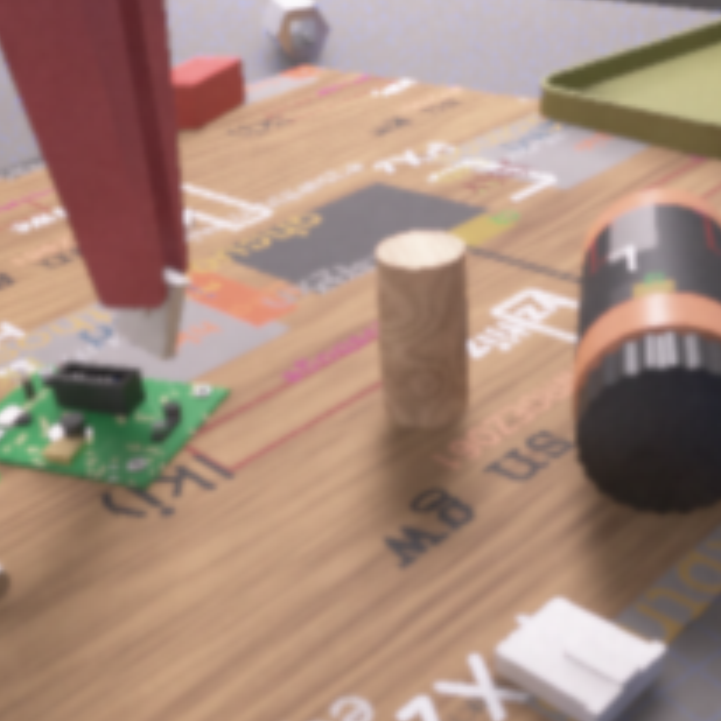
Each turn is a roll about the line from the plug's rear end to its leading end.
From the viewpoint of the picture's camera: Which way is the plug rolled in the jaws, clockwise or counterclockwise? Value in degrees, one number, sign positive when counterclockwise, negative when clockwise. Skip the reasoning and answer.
-27.7

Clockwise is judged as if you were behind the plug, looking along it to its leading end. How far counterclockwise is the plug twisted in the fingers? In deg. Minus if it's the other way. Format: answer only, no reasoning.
-27.7

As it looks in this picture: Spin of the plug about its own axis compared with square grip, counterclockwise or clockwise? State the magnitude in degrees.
Clockwise, 27.7 deg
